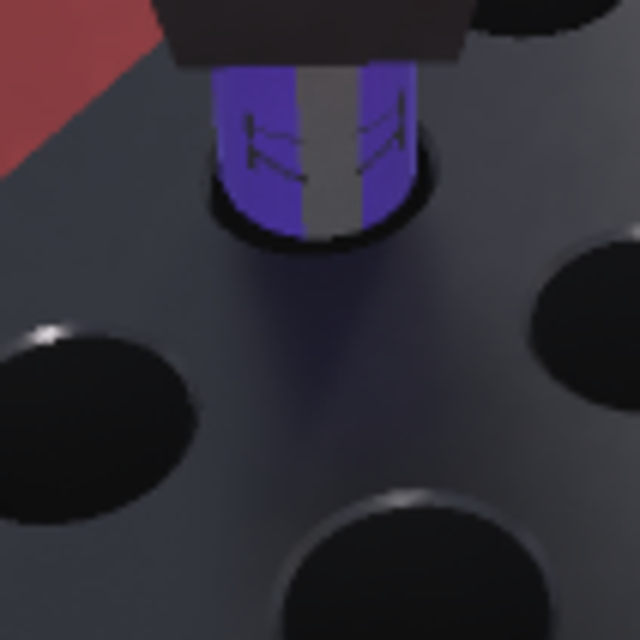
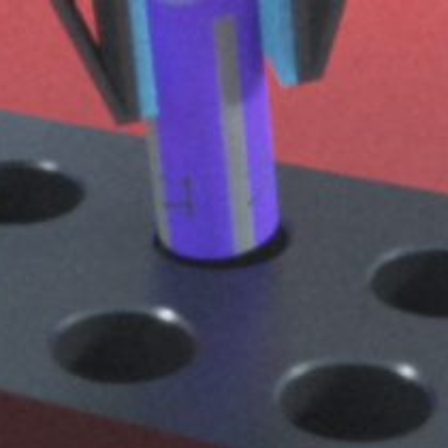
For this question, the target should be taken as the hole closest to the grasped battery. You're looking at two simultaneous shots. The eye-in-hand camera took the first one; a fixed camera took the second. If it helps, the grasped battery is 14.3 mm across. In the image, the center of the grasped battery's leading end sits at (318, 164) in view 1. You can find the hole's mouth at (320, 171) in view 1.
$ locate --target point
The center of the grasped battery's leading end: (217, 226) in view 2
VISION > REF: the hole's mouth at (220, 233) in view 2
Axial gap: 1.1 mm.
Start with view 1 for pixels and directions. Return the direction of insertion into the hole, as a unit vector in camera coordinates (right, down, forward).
[0.08, 0.77, 0.64]

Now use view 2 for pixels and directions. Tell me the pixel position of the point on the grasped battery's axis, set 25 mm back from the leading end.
(199, 51)

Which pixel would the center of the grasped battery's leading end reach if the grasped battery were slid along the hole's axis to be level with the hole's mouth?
(217, 234)

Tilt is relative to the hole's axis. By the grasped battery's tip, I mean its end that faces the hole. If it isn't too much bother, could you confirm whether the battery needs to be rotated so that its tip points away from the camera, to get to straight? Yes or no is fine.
No

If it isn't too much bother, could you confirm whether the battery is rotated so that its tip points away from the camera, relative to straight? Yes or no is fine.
Yes

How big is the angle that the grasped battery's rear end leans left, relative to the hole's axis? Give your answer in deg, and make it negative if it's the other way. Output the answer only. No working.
6.2

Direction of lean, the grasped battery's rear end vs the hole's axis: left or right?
left

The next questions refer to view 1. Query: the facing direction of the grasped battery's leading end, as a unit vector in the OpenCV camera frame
[0.01, 0.68, 0.73]

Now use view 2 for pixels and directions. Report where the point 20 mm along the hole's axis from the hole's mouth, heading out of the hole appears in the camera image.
(225, 86)

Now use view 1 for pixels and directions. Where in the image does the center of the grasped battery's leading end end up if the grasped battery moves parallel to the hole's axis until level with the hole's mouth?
(320, 175)
